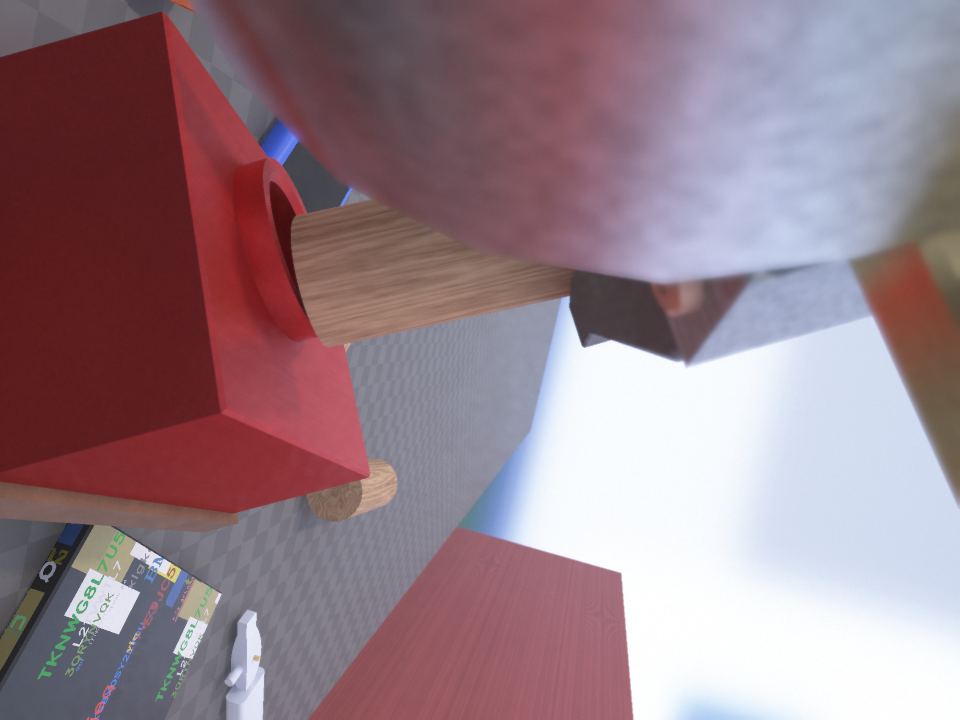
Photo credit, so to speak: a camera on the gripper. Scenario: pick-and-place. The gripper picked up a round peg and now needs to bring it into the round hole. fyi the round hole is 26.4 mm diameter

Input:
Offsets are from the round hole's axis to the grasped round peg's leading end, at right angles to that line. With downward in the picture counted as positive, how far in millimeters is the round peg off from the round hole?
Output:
+6.8 mm

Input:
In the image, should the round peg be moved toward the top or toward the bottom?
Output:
Top

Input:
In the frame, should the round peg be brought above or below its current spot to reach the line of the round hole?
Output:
Above

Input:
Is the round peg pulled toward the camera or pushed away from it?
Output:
pulled

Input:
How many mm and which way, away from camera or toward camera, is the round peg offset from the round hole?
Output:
3.0 mm toward the camera.

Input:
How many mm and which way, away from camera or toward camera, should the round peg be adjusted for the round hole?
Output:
3.0 mm away from the camera.

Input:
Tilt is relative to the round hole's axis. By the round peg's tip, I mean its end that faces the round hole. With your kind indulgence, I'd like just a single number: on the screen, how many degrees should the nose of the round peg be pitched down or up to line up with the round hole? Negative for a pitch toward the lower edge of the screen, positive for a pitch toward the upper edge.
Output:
-3°
